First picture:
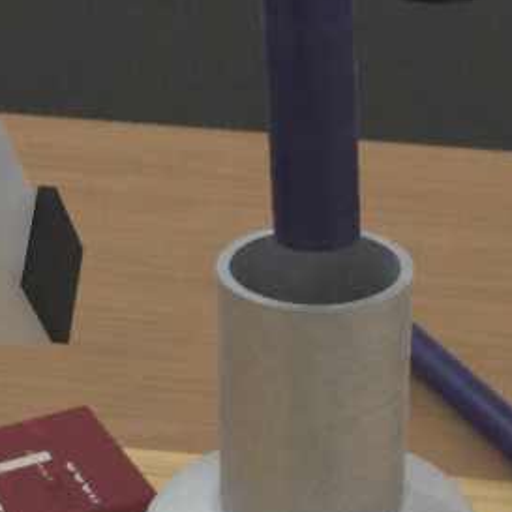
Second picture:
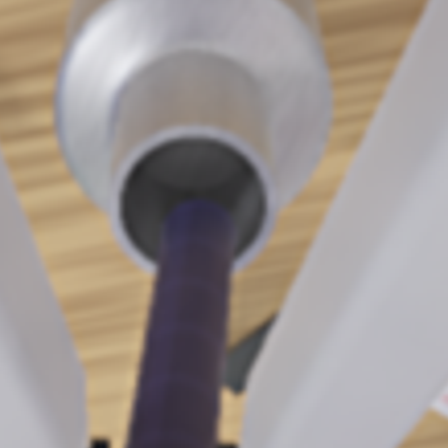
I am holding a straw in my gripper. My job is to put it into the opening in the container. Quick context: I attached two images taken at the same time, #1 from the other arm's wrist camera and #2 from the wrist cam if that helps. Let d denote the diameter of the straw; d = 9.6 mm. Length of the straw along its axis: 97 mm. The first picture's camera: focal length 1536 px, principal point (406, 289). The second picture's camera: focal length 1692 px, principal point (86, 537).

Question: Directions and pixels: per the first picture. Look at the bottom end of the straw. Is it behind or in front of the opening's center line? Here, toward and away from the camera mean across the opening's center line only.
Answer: in front

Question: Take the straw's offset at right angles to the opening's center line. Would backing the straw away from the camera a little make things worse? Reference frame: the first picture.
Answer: No

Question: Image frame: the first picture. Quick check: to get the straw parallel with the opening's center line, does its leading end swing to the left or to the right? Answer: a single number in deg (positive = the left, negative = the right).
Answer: 3

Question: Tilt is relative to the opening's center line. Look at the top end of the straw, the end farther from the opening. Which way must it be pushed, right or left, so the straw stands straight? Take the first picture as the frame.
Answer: Right
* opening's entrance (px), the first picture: (315, 265)
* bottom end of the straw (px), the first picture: (317, 234)
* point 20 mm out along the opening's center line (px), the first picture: (317, 97)
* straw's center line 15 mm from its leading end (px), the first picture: (311, 104)
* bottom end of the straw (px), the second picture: (198, 234)
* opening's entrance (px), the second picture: (192, 206)
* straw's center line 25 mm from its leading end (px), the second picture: (187, 320)
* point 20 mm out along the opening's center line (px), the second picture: (192, 270)
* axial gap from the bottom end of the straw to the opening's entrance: 4.8 mm
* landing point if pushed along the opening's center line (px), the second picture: (198, 220)
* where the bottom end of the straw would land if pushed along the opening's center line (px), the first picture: (316, 273)
